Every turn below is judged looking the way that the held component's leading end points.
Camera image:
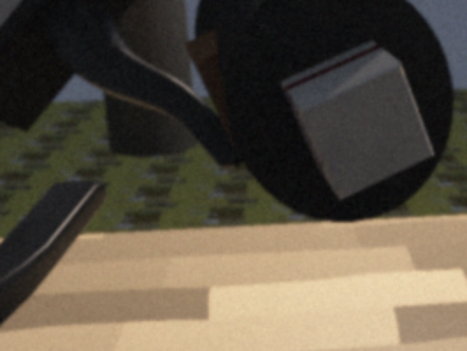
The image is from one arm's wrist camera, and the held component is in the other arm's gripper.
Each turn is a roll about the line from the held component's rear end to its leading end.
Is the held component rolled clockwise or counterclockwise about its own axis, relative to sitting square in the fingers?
counterclockwise
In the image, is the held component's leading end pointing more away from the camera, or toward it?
toward
